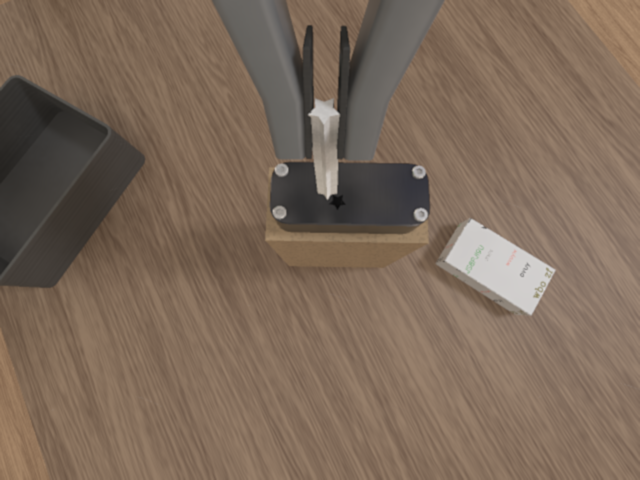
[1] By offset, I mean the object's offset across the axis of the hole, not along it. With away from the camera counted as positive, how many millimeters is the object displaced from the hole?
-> -2.4 mm
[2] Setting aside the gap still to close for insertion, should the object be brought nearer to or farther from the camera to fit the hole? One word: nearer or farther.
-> farther
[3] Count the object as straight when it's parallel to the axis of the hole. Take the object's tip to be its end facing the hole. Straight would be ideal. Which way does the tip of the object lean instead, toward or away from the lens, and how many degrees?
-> Toward the lens, 2°
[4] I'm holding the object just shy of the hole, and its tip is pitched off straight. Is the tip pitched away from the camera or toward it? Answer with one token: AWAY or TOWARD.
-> TOWARD
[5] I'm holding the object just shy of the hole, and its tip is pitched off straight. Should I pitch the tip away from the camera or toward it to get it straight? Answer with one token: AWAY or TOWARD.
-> AWAY
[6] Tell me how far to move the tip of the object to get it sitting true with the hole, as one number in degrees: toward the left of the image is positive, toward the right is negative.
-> 2°
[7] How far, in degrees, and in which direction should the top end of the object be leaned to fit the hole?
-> 2° to the right
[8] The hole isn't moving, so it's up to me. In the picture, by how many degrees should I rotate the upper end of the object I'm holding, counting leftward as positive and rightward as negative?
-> -2°
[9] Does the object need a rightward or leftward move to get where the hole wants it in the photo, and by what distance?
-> Rightward, 5.2 mm
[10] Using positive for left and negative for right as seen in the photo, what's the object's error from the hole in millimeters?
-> +5.2 mm
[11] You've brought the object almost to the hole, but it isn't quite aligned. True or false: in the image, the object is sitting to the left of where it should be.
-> True
